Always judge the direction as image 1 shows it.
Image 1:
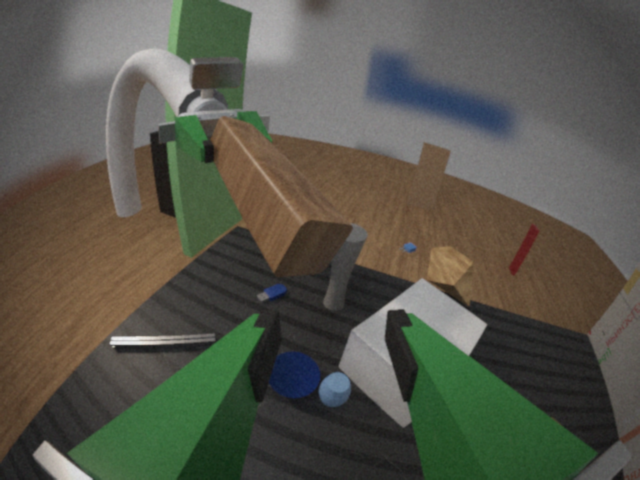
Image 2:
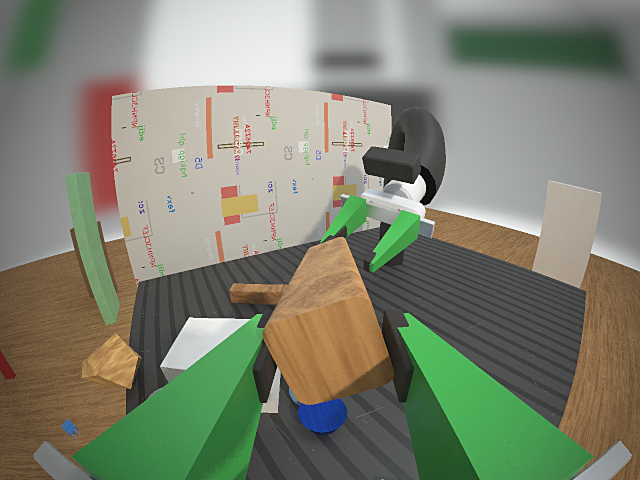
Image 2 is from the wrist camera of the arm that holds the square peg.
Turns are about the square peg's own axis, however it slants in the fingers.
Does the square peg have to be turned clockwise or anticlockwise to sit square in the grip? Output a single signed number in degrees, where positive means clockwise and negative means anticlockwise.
-20
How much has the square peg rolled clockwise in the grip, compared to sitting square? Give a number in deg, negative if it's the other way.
20
